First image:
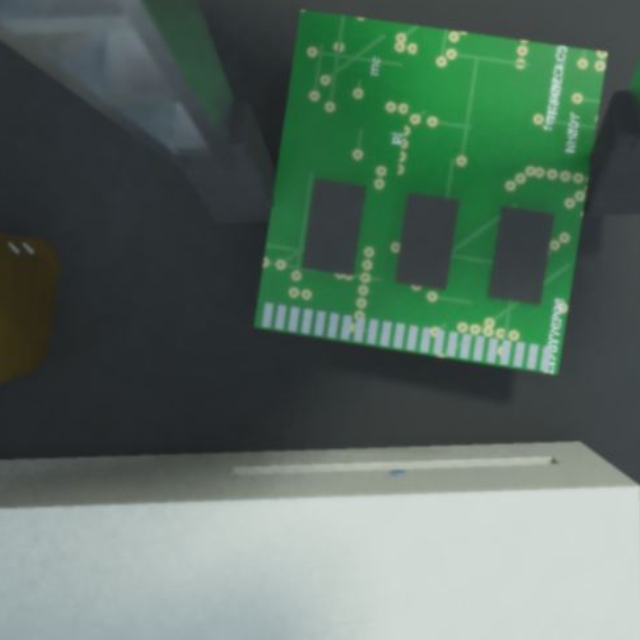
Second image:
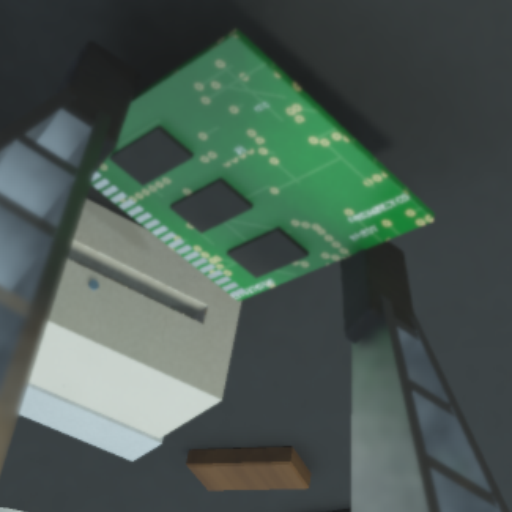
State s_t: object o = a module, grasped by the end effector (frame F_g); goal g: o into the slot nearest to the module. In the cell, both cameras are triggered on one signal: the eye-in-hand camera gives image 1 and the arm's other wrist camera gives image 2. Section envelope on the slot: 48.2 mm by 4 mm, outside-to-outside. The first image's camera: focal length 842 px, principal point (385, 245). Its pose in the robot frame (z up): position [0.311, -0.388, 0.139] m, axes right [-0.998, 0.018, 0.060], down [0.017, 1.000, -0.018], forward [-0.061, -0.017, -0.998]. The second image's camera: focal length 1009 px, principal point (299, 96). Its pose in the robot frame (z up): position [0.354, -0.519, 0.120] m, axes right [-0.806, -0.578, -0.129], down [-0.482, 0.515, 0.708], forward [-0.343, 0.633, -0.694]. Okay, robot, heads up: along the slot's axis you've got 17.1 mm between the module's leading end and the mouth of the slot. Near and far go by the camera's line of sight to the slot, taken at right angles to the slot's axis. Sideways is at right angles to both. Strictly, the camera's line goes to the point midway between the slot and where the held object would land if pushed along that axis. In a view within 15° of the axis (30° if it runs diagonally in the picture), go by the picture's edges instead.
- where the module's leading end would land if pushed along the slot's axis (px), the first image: (406, 465)
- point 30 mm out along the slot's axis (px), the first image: (392, 265)
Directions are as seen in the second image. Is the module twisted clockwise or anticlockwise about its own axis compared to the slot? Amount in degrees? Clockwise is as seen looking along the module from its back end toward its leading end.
6 deg clockwise
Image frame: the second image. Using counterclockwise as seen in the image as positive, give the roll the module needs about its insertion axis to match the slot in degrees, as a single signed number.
6
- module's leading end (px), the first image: (404, 350)
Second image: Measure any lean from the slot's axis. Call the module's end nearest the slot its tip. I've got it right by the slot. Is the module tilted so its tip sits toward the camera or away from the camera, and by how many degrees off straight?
Tip toward the camera, 2°
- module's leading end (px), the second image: (150, 228)
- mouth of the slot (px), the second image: (100, 263)
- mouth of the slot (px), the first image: (396, 465)
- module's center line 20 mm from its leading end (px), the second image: (221, 191)
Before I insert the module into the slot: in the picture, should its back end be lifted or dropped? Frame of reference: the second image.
Lifted
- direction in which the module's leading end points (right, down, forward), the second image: [-0.70, 0.39, 0.60]
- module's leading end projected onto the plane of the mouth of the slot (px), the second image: (107, 266)
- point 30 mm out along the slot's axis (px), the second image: (178, 192)
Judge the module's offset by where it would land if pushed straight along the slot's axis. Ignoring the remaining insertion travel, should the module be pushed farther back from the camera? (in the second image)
No.
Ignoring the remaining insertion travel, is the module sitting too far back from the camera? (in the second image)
Yes.
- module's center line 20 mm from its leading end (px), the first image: (424, 218)
